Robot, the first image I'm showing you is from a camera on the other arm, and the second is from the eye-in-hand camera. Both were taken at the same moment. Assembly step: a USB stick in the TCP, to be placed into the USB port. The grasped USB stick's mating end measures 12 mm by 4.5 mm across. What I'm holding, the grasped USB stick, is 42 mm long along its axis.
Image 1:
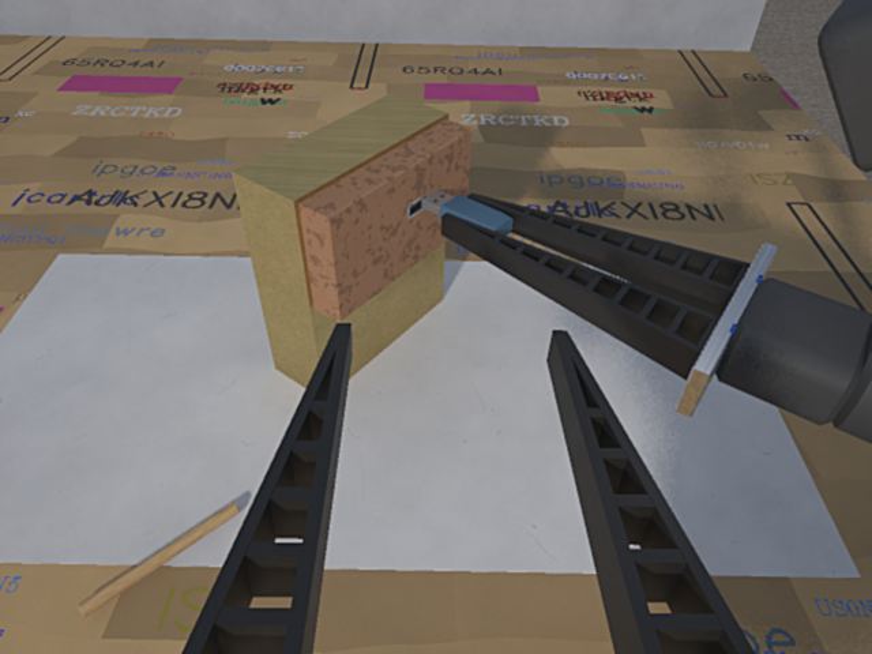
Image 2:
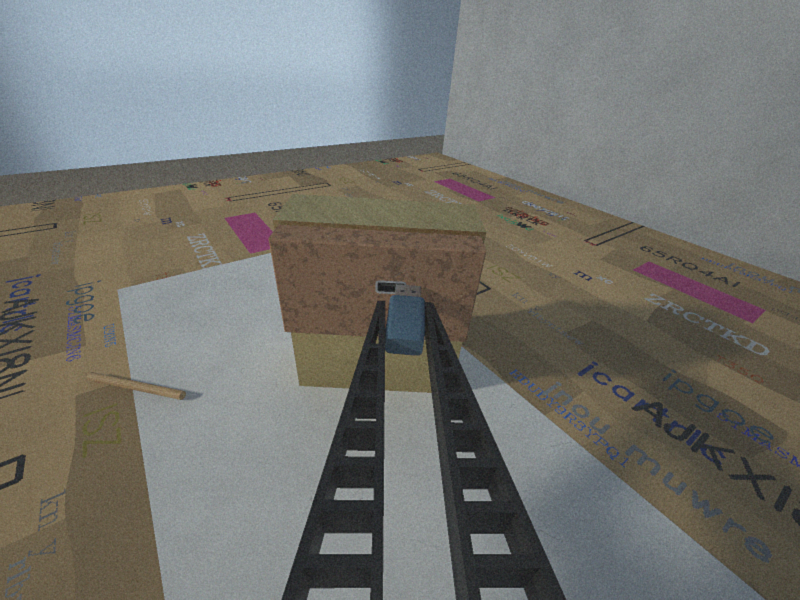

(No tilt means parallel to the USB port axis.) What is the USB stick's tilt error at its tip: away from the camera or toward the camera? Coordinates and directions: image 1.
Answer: The tip is off by 2.5° away from the camera.
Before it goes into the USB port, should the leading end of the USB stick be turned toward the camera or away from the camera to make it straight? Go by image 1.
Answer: toward
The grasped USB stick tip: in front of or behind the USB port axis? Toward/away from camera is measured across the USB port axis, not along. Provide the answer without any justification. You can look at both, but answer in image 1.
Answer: behind
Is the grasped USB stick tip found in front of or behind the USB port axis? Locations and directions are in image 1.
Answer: behind
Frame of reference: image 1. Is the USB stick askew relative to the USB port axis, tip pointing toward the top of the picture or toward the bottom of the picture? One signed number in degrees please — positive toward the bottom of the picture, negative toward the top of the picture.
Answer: -1.1
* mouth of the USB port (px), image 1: [417, 206]
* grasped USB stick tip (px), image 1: [429, 198]
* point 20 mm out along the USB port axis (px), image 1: [453, 221]
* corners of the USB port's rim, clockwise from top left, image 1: [409, 207], [426, 195], [426, 205], [409, 217]
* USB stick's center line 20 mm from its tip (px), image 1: [463, 213]
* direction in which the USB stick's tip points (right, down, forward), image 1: [-0.77, -0.44, 0.47]
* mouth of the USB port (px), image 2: [390, 287]
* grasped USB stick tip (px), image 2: [408, 288]
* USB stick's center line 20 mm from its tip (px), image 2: [406, 313]
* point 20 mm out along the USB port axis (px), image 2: [389, 312]
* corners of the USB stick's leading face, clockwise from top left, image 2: [396, 283], [420, 285], [420, 293], [395, 291]
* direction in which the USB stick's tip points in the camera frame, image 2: [0.07, -0.57, 0.82]
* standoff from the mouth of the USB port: 0.4 mm
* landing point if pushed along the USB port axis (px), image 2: [408, 288]
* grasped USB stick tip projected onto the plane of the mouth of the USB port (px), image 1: [429, 198]
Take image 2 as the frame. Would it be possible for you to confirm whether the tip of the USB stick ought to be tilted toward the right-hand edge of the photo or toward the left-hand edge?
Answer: It ought to be tilted toward the left-hand edge.
